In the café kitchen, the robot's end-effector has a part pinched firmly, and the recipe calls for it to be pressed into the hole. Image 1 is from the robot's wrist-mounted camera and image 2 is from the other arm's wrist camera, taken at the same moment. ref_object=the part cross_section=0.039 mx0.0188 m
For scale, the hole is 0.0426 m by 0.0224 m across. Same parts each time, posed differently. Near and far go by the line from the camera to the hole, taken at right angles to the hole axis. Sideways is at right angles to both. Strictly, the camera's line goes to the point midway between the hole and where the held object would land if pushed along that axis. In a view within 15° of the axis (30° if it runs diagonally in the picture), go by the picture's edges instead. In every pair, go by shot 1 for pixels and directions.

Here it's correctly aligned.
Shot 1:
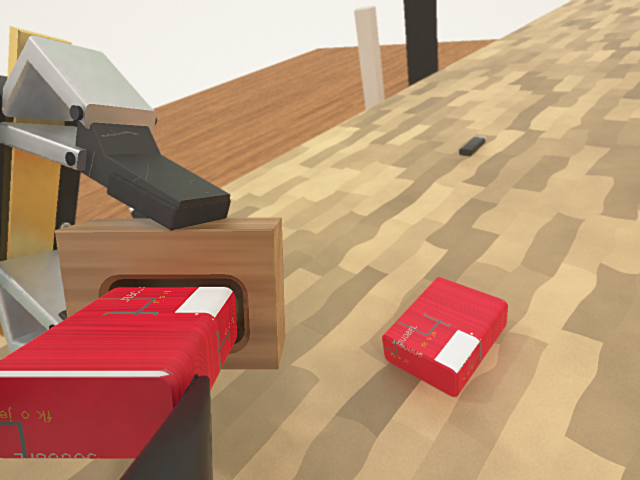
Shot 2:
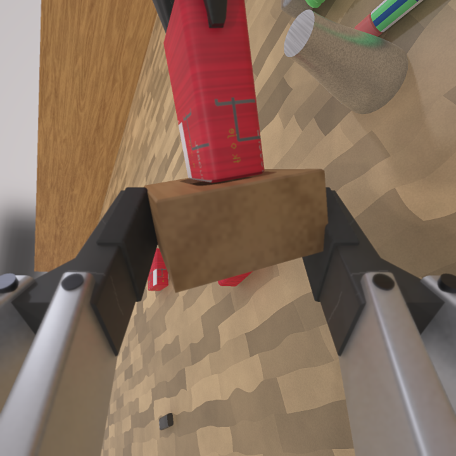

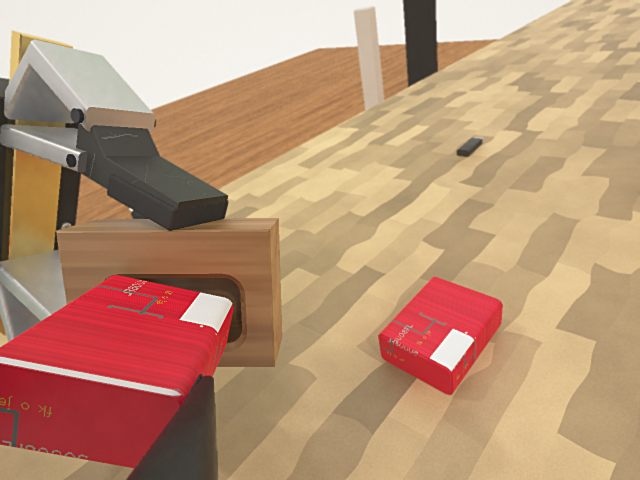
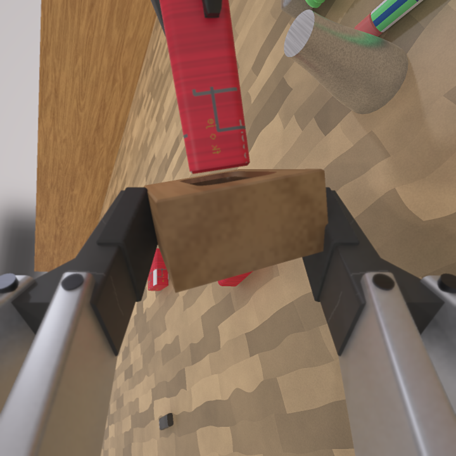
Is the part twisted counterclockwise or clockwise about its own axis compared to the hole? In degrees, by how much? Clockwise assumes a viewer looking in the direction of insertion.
clockwise, 14 deg
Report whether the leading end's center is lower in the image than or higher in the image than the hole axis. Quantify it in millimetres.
higher, 1.1 mm
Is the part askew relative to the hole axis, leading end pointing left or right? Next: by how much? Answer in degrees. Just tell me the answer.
left, 2 deg
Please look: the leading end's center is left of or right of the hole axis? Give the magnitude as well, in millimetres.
left, 0.5 mm
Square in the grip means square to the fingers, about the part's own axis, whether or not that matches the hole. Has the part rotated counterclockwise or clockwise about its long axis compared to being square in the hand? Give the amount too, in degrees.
clockwise, 14 deg
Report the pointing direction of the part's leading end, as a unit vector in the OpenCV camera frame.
[-0.02, -0.22, 0.98]

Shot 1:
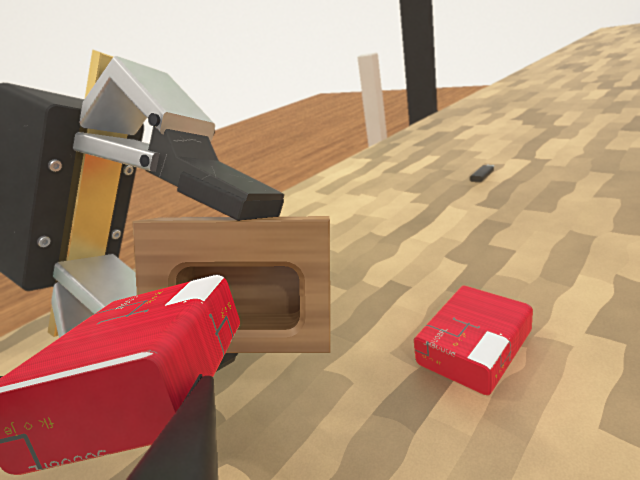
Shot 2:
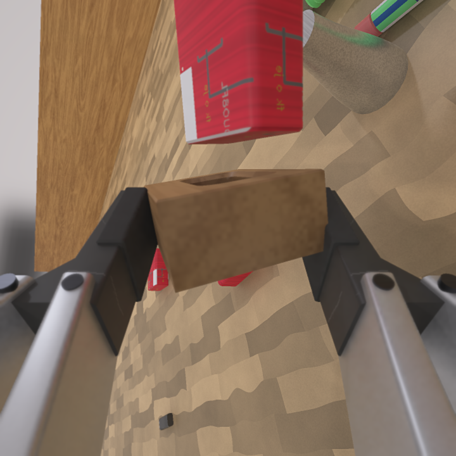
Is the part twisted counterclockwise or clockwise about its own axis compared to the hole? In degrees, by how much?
counterclockwise, 14 deg
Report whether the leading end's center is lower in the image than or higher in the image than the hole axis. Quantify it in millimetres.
lower, 1.9 mm
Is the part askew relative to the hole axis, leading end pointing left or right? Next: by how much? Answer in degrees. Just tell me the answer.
0 deg
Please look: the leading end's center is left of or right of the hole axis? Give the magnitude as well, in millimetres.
left, 16.9 mm
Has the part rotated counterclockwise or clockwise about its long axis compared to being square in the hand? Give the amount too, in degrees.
counterclockwise, 14 deg
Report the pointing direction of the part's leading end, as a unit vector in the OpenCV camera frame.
[0.02, -0.20, 0.98]

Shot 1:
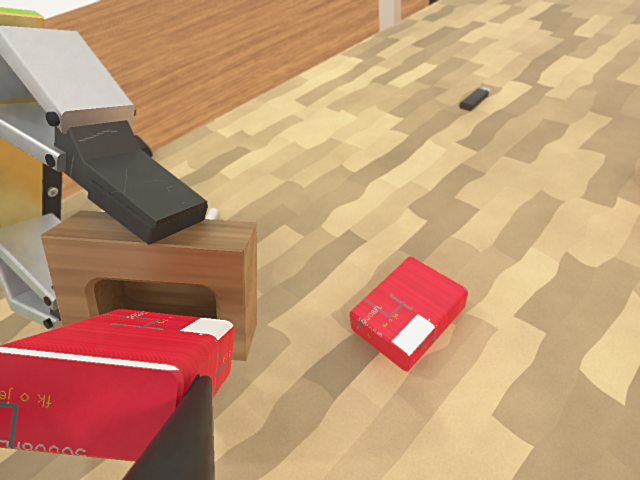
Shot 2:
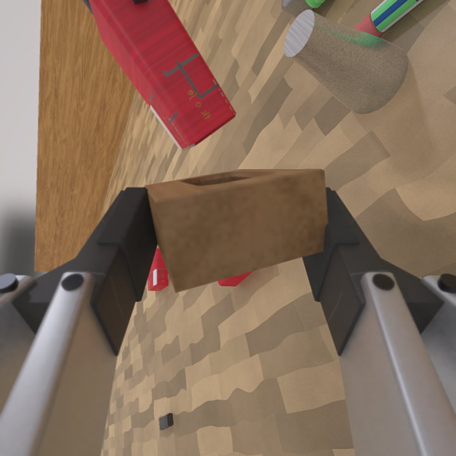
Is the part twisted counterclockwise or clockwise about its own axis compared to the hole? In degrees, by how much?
clockwise, 2 deg
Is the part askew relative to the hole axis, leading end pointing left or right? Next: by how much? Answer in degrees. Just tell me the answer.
right, 12 deg
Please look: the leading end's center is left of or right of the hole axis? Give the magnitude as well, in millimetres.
right, 9.9 mm
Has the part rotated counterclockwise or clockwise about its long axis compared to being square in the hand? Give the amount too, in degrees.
clockwise, 7 deg
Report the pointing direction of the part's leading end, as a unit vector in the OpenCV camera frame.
[-0.01, 0.02, 1.00]
